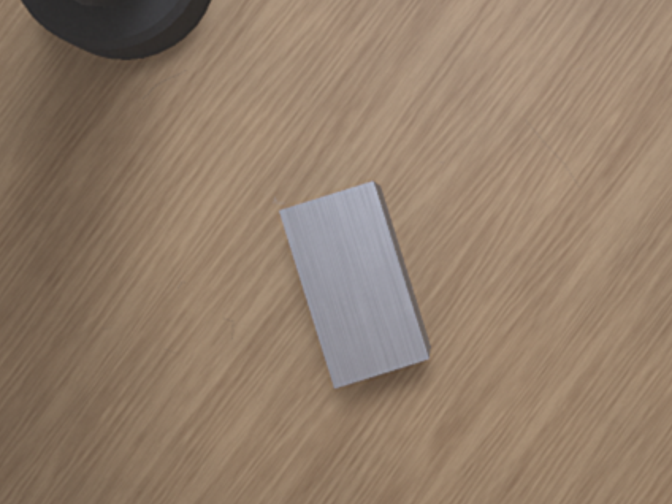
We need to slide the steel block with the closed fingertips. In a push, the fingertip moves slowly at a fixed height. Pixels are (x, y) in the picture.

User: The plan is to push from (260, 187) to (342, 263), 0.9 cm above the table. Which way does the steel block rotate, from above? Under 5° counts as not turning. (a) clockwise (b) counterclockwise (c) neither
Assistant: c
